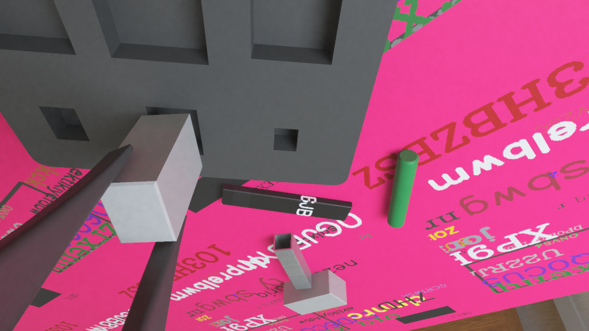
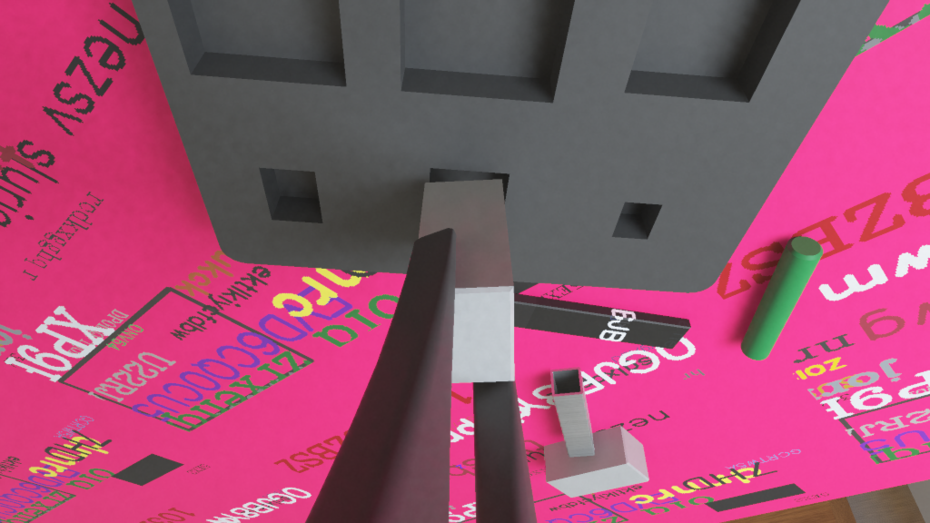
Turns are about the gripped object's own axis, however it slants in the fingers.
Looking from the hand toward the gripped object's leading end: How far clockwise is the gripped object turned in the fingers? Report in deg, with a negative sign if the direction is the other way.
19

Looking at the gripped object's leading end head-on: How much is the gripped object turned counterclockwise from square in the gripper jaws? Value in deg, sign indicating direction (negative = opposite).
19
